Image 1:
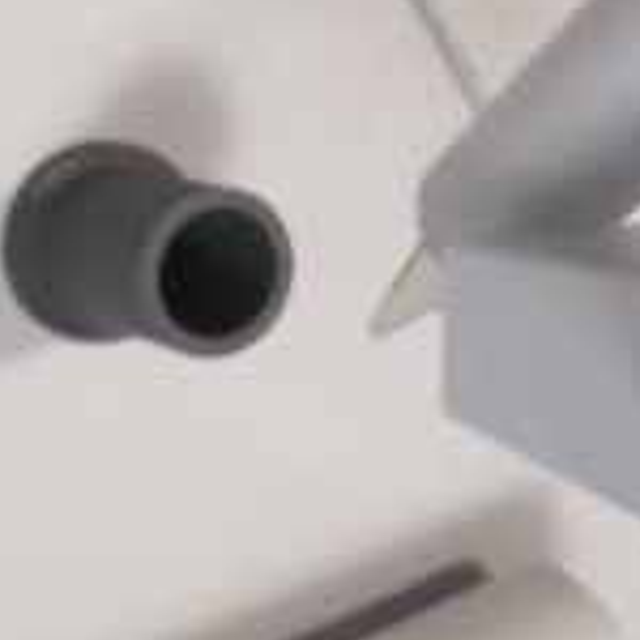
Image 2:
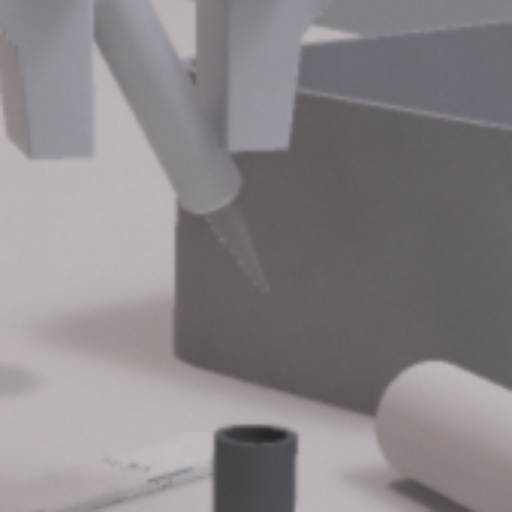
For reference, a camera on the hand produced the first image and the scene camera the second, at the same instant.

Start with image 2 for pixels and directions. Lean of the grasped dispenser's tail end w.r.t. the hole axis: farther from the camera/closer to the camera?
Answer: closer
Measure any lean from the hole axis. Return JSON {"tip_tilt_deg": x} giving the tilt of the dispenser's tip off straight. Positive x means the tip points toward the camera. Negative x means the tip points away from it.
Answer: {"tip_tilt_deg": -17}
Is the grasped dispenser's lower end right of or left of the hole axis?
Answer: right
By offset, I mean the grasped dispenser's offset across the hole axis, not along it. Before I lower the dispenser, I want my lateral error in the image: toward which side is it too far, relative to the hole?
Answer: The right.
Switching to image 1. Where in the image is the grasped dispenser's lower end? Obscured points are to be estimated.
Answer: [375, 331]
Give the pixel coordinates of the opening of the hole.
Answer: [218, 273]
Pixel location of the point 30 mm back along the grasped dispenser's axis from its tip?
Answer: [570, 147]
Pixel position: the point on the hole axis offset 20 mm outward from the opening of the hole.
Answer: [355, 310]
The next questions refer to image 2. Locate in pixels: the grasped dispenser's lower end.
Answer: [265, 293]
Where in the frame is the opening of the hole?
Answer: [255, 434]
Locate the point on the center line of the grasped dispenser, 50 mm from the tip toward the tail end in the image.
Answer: [124, 26]
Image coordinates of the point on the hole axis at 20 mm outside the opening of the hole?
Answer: [258, 312]
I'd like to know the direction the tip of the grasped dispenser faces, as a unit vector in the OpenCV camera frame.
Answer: [0.42, 0.76, 0.50]
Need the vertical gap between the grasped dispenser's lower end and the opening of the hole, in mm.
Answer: 23.1 mm
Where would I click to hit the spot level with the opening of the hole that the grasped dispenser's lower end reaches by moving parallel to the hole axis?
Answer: [261, 435]
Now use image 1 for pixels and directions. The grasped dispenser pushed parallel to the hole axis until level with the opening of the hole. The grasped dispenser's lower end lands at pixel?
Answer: [214, 284]
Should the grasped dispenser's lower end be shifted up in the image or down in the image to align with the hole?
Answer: up
